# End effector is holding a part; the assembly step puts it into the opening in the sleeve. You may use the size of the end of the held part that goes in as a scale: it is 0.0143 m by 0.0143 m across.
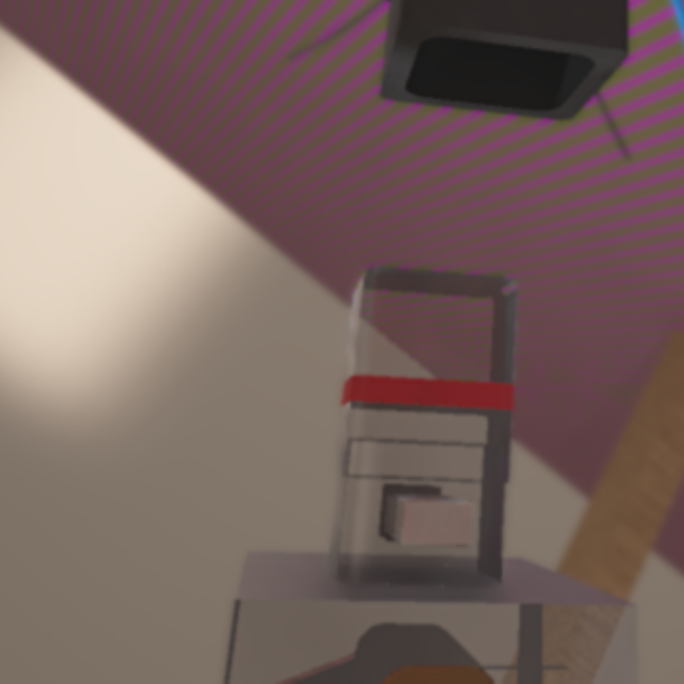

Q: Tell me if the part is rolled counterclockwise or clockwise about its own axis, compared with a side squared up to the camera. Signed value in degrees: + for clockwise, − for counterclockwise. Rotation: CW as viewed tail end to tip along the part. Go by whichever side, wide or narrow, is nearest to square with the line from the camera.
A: 8
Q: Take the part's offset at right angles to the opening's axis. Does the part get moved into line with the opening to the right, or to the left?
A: right
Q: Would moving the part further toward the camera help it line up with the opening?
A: Yes
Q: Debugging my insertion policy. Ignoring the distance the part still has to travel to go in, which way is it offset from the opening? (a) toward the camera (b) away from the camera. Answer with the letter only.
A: b
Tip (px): (433, 283)
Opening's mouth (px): (496, 77)
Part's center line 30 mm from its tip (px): (405, 644)
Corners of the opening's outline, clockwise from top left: (423, 33), (602, 57), (555, 113), (401, 95)
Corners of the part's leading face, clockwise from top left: (368, 265), (517, 277), (488, 298), (356, 288)
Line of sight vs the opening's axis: 69 degrees
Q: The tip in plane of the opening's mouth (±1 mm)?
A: No
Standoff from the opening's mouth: 18.5 mm
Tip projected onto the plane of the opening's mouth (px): (447, 103)
